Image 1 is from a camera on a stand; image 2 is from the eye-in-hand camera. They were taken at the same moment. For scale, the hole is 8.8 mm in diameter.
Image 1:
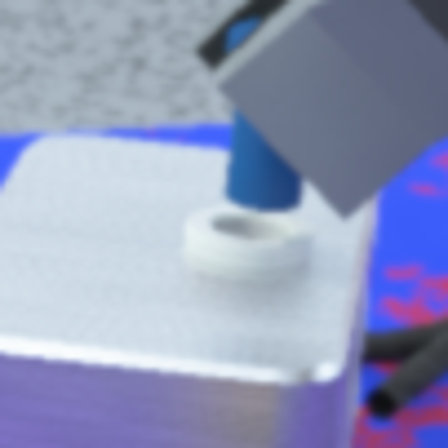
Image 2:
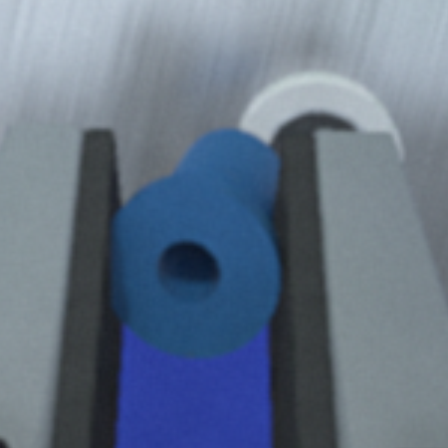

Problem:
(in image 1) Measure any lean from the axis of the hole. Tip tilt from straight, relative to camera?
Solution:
6.1° away from the camera.
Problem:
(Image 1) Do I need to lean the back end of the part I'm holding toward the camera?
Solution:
No.
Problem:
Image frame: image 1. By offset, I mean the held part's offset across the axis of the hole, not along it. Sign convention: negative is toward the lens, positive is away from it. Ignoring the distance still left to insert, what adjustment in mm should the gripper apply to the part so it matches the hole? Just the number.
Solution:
7.1
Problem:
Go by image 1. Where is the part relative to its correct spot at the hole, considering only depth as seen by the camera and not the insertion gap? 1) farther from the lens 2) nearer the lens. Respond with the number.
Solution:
2
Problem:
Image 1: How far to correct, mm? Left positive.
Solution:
1.0 mm
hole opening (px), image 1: (251, 225)
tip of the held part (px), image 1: (263, 197)
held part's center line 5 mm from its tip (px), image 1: (268, 154)
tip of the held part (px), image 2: (231, 179)
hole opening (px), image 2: (318, 163)
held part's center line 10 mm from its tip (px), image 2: (210, 224)
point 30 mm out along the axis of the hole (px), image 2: (344, 326)
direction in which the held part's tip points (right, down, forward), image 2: [0.23, -0.11, 0.97]
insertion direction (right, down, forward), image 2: [0.12, -0.11, 0.99]
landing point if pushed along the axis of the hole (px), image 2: (233, 159)
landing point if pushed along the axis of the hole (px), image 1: (258, 245)
